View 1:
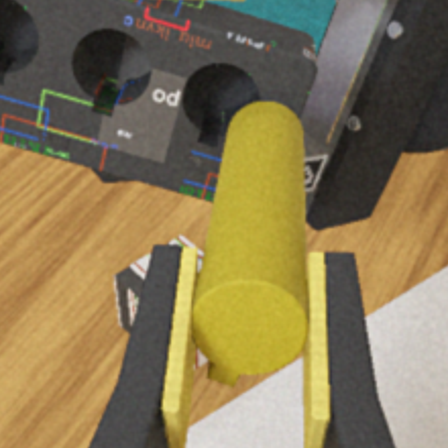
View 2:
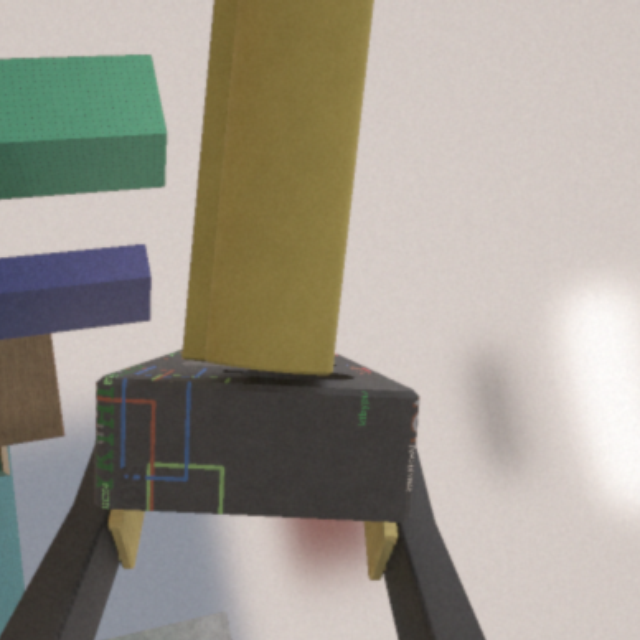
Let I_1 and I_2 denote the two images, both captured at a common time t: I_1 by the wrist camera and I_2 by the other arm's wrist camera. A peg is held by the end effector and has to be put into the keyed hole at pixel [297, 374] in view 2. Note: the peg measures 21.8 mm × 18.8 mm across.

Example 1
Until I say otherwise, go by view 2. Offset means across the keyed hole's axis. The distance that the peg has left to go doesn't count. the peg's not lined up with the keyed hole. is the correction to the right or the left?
to the right
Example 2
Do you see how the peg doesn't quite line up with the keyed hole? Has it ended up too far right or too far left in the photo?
It's ended up too far left.
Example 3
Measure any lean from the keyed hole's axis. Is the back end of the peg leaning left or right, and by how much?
Right, 3°
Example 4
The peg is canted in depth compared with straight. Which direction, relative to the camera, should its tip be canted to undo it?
Away from the camera
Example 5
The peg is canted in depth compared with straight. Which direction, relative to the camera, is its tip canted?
Toward the camera
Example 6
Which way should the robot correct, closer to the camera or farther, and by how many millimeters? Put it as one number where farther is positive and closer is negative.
+13.2 mm
